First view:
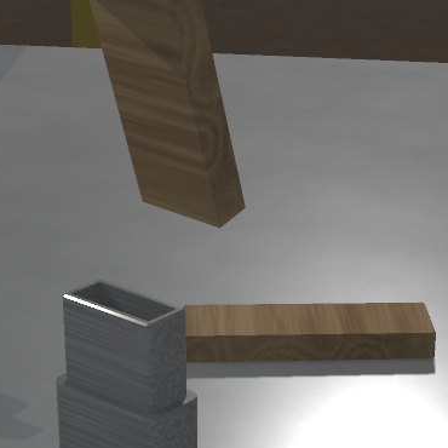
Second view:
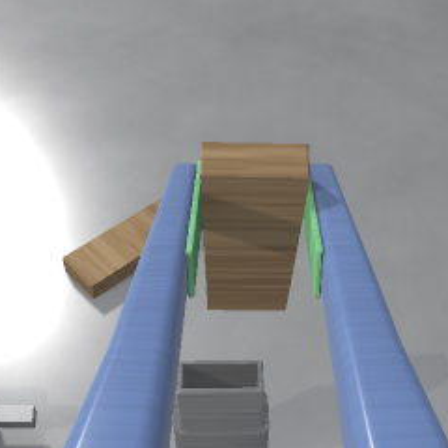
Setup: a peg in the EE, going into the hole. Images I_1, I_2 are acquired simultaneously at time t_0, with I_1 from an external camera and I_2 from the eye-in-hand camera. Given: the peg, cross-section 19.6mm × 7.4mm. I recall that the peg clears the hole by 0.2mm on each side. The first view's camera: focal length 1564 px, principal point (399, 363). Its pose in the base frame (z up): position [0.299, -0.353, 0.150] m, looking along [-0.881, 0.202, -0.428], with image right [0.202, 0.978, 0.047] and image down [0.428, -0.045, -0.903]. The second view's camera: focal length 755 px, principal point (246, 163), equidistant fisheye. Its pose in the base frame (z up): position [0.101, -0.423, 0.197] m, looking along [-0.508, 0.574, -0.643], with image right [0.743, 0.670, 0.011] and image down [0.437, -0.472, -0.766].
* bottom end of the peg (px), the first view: (193, 206)
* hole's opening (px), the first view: (123, 301)
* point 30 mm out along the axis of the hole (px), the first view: (118, 148)
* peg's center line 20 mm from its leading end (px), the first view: (171, 113)
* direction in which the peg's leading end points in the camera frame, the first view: [0.12, 0.77, 0.63]
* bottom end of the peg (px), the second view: (246, 297)
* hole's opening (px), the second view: (220, 375)
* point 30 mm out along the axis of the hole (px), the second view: (218, 303)
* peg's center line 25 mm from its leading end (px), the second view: (249, 254)
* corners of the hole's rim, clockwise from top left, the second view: (182, 364), (257, 363), (258, 387), (181, 388)
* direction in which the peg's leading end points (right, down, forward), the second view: [-0.02, 0.55, 0.84]
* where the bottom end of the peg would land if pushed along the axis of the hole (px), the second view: (245, 338)
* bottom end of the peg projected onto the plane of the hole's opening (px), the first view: (194, 291)
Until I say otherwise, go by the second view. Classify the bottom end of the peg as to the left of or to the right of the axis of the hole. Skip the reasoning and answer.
right
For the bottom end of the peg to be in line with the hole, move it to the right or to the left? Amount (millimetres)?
7 mm left
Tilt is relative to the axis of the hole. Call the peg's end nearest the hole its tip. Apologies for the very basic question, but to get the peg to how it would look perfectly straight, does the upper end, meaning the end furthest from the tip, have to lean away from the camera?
Yes
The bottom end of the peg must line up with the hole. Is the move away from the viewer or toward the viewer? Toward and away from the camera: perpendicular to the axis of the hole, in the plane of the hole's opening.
toward
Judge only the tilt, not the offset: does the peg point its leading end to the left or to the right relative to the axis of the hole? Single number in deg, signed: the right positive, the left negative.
-0.5
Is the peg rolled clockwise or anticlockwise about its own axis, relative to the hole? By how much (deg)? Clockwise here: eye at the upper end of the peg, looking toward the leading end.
1.7° clockwise
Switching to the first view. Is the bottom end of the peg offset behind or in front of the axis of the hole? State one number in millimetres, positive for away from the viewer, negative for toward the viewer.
+4
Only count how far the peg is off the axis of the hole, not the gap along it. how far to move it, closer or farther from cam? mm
closer, 4 mm
